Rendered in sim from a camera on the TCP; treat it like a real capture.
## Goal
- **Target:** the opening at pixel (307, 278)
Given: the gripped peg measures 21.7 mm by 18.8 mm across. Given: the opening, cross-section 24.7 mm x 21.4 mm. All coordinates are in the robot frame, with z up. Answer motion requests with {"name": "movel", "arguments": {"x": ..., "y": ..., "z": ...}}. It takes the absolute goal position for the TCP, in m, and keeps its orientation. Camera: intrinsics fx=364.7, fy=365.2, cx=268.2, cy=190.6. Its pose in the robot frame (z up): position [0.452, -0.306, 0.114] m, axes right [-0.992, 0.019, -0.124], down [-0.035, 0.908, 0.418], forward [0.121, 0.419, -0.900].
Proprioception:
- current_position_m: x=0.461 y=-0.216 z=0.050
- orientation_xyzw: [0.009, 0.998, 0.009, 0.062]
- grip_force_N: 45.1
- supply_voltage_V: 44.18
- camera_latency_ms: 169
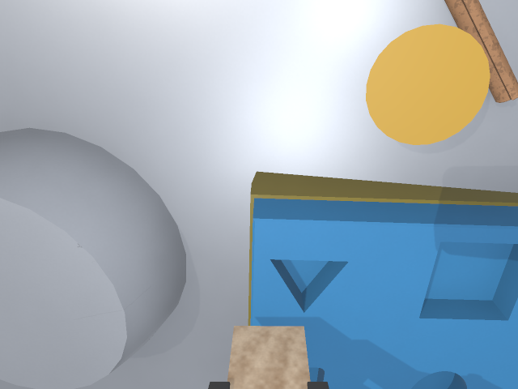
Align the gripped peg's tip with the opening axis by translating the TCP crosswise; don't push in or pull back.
{"name": "movel", "arguments": {"x": 0.448, "y": -0.232, "z": 0.048}}
